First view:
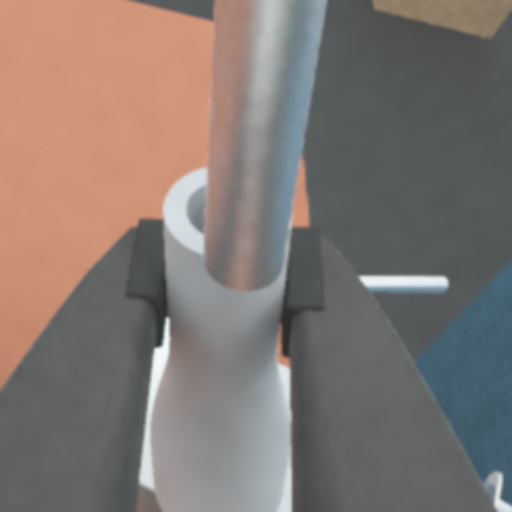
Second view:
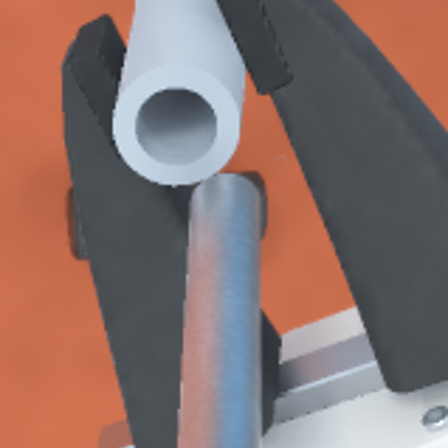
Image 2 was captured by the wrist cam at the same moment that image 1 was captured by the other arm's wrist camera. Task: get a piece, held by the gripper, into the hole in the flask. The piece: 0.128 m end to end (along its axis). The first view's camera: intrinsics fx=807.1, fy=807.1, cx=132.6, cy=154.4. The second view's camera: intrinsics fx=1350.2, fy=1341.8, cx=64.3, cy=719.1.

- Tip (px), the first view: (243, 258)
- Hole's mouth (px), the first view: (227, 209)
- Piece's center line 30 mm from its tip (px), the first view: (262, 73)
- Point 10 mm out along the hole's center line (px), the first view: (229, 156)
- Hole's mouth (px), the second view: (176, 127)
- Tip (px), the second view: (225, 204)
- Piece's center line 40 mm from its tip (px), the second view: (220, 392)
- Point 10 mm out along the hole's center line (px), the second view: (170, 167)
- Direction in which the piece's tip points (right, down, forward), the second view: [0.08, -0.82, 0.57]
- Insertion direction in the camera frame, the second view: [0.13, -0.80, 0.59]
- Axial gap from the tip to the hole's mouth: 3.7 mm
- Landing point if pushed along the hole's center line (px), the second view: (226, 190)
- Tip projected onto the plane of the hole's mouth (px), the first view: (241, 277)
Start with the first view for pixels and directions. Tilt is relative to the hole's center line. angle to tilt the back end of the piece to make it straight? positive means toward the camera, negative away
-2°
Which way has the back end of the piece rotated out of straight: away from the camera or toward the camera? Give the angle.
Toward the camera, 2°
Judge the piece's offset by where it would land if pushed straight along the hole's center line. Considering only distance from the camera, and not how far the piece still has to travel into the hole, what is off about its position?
It is too close to the camera
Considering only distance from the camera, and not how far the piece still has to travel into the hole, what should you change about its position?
Move it farther from the camera
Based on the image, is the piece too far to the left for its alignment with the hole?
No
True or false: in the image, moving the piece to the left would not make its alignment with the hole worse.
True
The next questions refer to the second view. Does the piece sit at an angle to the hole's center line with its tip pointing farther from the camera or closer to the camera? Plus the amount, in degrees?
Closer, 1°
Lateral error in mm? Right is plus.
8.3 mm
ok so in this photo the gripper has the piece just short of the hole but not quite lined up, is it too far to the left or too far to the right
too far to the right
